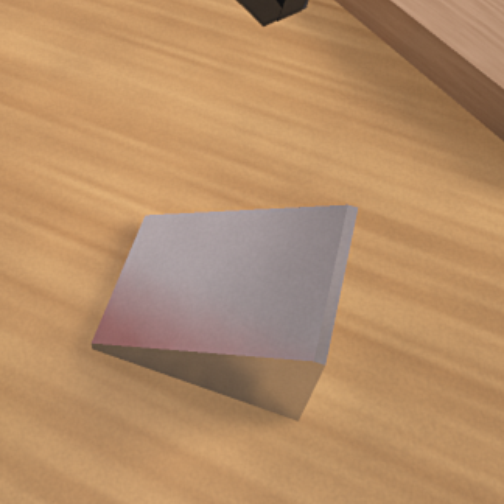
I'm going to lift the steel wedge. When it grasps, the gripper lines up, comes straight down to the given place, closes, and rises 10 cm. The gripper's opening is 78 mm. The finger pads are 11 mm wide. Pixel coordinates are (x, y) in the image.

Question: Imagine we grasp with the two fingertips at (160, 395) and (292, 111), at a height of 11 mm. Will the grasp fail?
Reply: No
